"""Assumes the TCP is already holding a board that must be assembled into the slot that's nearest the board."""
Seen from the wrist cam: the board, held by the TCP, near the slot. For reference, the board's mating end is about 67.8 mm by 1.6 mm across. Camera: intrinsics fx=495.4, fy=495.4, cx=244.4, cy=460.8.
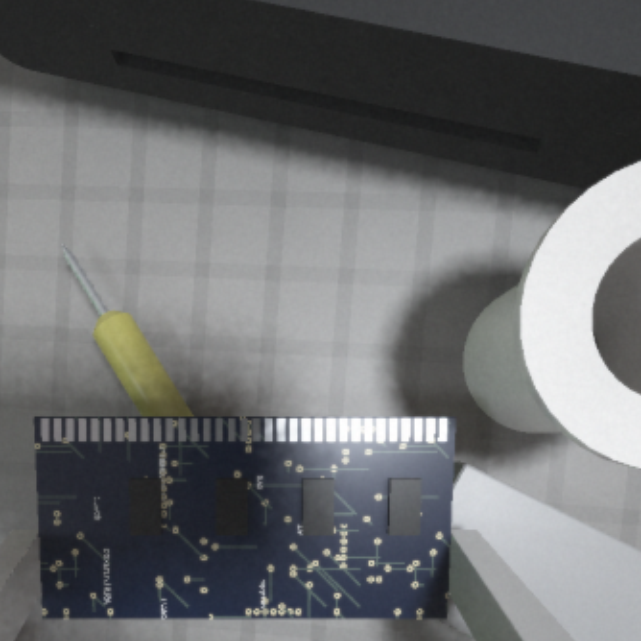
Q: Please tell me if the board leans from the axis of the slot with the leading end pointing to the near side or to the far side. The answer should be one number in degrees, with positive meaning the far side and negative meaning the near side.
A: -1
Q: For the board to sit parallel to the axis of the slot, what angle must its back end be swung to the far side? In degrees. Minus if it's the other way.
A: -1
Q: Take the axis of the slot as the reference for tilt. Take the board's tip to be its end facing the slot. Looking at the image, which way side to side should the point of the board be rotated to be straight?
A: Right
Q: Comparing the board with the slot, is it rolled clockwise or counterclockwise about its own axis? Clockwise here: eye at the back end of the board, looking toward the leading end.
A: clockwise
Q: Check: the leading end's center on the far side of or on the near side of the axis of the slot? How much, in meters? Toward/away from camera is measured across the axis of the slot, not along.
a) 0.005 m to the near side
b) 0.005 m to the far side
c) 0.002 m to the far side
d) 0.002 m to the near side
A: d
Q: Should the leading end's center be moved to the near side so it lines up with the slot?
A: no
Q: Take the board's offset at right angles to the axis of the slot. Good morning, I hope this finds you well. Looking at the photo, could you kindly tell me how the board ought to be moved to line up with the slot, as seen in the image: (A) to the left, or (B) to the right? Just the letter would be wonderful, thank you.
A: A
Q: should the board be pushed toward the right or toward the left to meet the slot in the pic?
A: toward the left
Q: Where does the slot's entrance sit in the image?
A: (320, 100)
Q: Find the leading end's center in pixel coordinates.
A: (244, 416)
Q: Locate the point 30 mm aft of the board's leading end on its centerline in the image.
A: (244, 595)
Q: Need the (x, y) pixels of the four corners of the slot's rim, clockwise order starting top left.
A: (109, 49), (547, 140), (536, 153), (117, 64)
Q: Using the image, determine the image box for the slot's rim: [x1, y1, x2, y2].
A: [109, 49, 547, 153]
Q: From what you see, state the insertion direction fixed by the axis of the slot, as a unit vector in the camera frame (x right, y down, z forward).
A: [0.25, -0.97, -0.07]
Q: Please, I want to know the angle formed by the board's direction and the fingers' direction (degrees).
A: 70°
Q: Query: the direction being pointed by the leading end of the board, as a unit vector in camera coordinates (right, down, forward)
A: [0.00, -0.99, -0.10]
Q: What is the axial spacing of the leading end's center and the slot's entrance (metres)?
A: 0.051 m
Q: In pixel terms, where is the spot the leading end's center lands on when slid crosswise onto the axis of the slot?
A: (239, 414)
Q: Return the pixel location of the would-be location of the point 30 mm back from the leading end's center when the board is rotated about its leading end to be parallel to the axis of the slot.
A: (199, 591)
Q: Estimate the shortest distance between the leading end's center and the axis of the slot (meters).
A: 0.002 m
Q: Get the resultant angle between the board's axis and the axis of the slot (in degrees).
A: 15°
